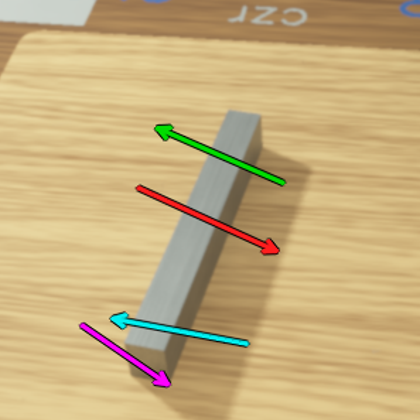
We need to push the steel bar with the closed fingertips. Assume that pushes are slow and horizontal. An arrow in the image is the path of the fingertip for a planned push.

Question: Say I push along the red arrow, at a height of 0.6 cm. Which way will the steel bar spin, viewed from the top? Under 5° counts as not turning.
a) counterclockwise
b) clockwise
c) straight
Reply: b

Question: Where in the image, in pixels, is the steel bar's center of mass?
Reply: [201, 233]

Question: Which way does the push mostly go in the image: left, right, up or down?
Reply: right

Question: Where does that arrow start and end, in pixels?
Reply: From [138, 188] to [276, 251]
